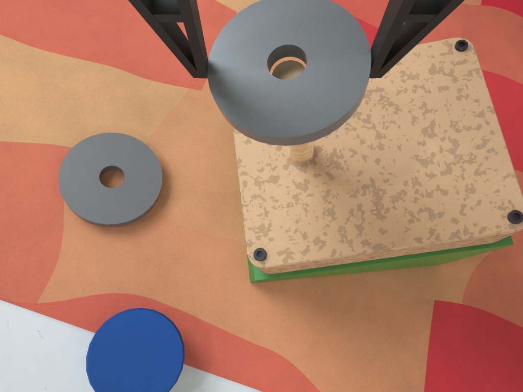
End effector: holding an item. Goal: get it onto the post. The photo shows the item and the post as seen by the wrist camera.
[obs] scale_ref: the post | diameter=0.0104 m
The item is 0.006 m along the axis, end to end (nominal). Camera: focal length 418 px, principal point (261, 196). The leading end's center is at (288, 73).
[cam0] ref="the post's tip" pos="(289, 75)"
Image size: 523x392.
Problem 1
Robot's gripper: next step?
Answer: It's lined up and straight, so guide it straight on.
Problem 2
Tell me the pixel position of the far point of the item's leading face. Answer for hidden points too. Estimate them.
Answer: (278, 9)
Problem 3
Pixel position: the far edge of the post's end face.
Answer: (286, 60)
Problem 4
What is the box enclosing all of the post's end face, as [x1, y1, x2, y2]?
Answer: [271, 60, 306, 91]
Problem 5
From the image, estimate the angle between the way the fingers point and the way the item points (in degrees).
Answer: 8 degrees
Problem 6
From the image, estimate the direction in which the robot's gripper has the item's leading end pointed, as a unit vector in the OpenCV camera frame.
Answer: [0.15, 0.27, 0.95]
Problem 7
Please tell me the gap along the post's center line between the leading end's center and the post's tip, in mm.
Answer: 2 mm
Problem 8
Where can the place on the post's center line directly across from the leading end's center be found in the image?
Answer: (288, 72)
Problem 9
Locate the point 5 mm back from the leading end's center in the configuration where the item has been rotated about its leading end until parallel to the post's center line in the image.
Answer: (287, 63)
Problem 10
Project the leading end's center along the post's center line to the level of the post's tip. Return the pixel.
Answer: (289, 76)
